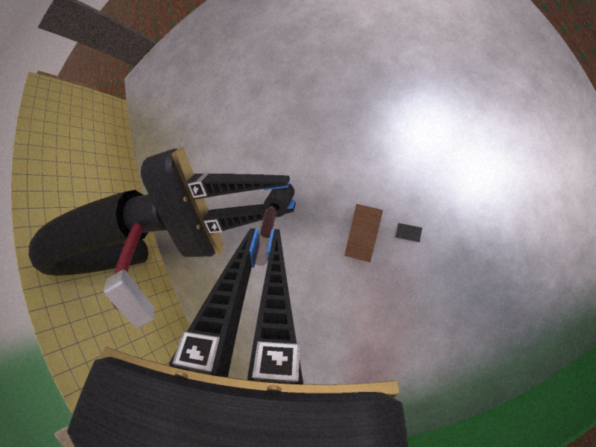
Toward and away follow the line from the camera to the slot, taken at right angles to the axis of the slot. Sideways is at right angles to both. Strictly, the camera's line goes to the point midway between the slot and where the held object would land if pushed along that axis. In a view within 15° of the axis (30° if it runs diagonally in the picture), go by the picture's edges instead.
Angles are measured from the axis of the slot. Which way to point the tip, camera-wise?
Toward the camera.
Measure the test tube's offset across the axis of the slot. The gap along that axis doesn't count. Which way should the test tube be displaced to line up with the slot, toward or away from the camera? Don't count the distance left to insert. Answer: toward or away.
away
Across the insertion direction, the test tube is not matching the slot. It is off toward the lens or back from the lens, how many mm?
Toward the lens, 12.4 mm.
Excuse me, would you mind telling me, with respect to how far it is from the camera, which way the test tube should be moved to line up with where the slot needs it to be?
Farther from the camera
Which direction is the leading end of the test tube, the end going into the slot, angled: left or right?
left
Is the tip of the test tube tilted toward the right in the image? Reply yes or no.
no
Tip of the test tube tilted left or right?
Left
